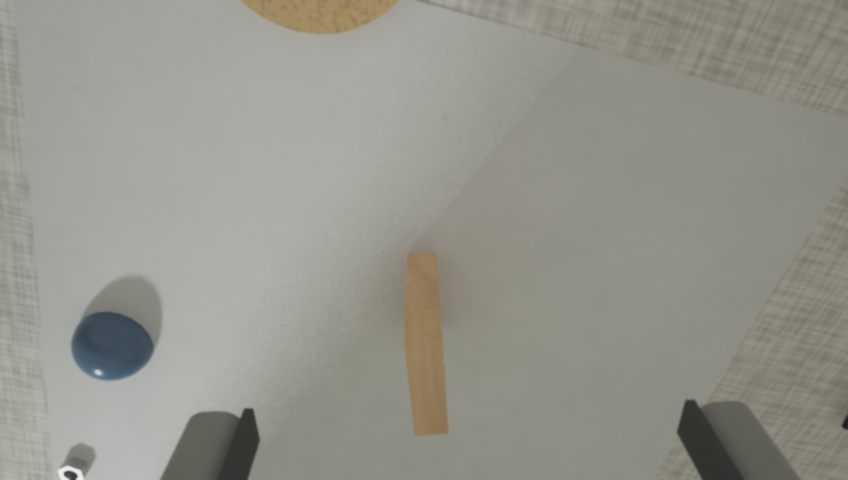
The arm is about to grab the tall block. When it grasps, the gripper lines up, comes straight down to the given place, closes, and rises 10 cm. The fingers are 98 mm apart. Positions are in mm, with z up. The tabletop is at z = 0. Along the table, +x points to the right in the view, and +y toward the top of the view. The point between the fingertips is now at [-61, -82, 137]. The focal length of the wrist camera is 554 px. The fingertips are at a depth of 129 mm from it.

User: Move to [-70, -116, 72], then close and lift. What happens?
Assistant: The fingers miss it, and close on air.

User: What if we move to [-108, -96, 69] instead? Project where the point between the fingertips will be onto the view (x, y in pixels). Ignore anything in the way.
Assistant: [319, 303]

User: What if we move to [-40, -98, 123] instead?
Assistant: [539, 422]
